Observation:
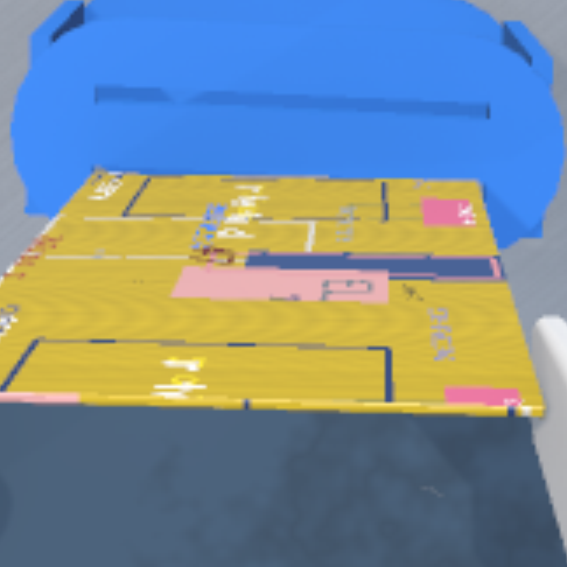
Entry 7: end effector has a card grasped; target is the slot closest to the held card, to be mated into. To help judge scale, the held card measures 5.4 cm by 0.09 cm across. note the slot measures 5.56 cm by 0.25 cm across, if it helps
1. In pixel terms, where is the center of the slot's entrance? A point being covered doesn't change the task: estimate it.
(288, 183)

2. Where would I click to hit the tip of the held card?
(283, 179)

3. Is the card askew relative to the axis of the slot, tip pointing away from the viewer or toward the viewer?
away

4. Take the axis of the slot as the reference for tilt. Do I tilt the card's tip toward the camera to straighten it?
Yes.

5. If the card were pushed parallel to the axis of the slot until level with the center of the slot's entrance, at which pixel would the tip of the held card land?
(283, 176)

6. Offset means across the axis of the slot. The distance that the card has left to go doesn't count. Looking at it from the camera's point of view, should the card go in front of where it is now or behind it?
behind

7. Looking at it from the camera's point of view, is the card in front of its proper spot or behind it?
front

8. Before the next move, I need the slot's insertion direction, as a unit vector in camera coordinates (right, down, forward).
[0.01, -0.10, 1.00]

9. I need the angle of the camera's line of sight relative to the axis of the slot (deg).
16

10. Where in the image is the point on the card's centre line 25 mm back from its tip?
(271, 223)

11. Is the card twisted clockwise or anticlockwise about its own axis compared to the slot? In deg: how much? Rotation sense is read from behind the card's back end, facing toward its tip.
2° anticlockwise

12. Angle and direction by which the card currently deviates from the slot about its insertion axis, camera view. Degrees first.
2° counterclockwise

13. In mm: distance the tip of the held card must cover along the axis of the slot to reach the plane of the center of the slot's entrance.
1.5 mm

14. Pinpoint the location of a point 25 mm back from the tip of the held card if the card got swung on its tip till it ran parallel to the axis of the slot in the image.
(281, 235)

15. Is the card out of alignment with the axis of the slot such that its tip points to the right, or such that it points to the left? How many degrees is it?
3° right

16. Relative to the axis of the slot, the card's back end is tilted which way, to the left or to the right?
left

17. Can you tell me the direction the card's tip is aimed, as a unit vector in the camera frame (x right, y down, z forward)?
[0.06, -0.04, 1.00]
